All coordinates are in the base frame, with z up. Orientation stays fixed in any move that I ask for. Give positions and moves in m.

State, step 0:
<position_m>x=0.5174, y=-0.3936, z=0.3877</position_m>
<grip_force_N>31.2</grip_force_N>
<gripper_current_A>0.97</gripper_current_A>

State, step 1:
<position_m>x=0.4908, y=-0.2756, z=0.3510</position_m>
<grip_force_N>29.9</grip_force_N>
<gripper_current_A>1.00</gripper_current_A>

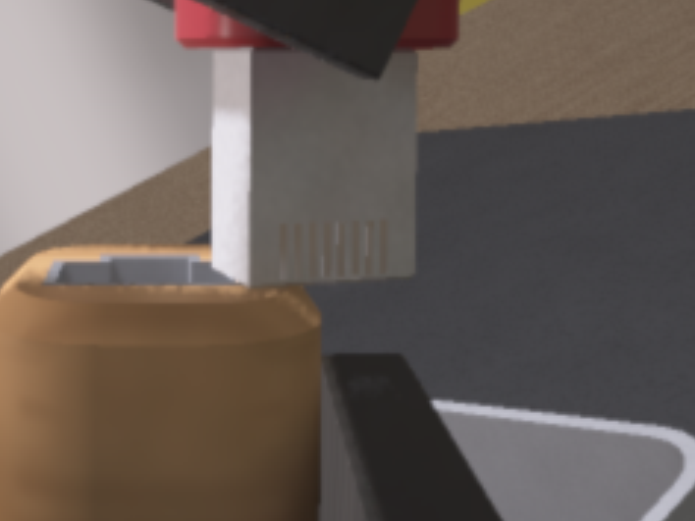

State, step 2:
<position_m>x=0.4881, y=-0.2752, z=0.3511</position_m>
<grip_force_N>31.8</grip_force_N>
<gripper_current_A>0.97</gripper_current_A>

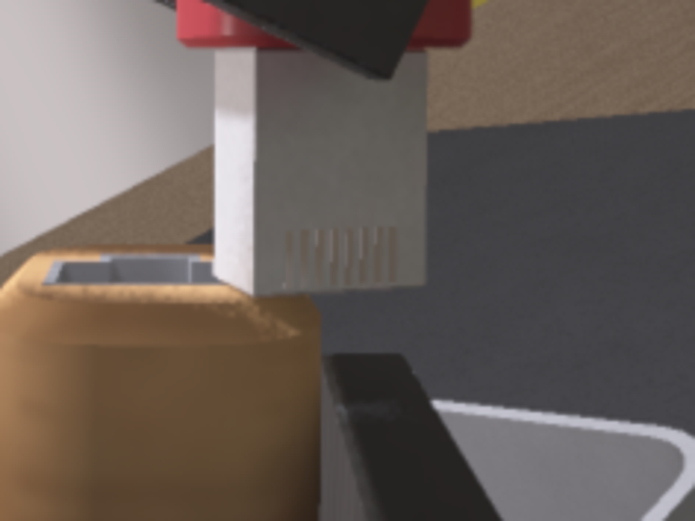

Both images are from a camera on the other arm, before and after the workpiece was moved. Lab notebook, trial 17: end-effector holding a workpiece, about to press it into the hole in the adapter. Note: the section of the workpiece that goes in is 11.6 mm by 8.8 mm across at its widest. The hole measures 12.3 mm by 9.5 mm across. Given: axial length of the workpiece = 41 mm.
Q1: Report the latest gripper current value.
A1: 0.97 A

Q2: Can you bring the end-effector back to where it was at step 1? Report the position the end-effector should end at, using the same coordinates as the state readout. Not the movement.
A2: x=0.4908, y=-0.2756, z=0.3510
